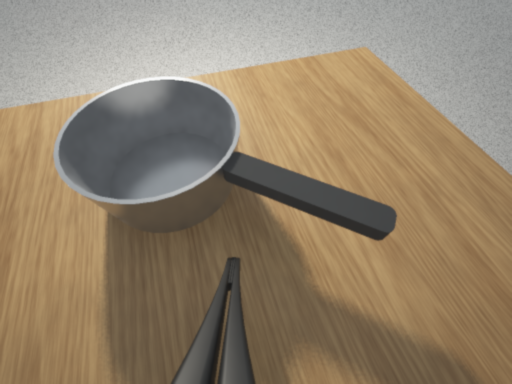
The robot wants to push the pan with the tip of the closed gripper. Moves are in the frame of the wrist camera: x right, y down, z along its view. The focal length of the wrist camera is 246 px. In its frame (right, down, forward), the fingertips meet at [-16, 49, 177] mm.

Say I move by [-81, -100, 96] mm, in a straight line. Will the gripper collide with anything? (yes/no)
yes

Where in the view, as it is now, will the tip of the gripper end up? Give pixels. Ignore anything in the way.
[168, 145]

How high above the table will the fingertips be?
11 mm
